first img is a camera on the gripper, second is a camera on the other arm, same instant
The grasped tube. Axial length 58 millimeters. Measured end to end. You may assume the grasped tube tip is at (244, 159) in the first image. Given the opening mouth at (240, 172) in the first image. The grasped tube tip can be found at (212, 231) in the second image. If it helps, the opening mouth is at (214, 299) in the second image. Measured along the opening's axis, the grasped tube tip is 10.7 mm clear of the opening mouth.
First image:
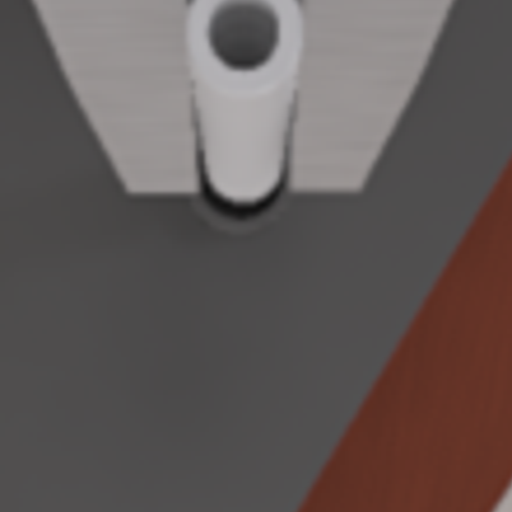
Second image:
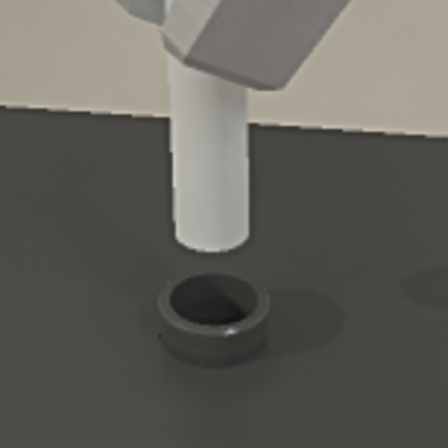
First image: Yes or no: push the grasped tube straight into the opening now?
No. Swing the grasped tube's rear end 3° right, pivoting on its leading end. Then slide it straight in.
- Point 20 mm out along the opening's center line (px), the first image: (247, 143)
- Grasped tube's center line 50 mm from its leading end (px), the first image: (244, 57)
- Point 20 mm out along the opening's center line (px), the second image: (213, 168)
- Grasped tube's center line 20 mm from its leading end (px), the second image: (208, 90)
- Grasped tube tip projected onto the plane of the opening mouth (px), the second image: (212, 299)
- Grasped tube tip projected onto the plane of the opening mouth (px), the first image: (240, 173)
